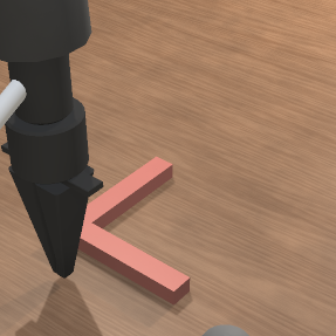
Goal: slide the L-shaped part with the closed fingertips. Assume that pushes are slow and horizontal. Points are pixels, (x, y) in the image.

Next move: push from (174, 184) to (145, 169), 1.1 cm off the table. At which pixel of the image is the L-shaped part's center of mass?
(123, 226)

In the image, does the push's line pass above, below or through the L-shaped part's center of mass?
Above it

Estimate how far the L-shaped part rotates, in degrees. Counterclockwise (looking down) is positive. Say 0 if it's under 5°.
14
